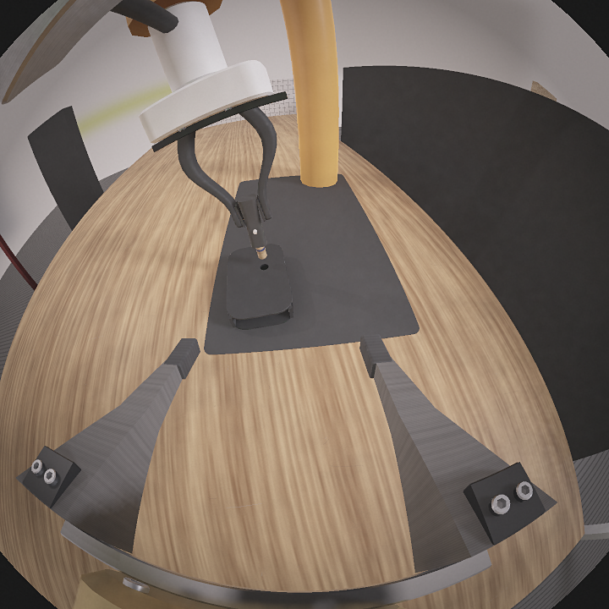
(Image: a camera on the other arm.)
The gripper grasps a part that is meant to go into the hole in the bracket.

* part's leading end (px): (262, 256)
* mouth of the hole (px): (264, 267)
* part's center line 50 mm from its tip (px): (251, 215)
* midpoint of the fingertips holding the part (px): (255, 221)
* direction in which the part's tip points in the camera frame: [0.07, 0.54, 0.84]
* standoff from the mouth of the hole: 11 mm
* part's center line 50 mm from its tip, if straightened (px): (254, 212)
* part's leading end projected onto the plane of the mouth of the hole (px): (264, 264)

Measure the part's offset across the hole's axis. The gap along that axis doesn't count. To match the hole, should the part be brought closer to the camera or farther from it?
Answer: Closer

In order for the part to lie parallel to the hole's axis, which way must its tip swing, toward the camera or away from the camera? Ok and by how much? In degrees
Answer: toward, 4°

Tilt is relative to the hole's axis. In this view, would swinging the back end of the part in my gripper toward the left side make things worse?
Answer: Yes

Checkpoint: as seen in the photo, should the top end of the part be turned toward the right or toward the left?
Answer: right
